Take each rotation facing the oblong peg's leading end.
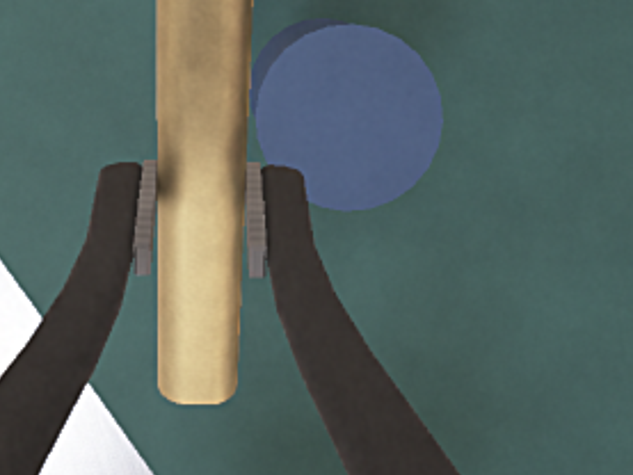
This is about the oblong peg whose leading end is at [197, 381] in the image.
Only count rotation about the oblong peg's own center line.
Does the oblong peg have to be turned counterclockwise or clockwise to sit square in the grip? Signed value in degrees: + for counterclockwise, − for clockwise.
0
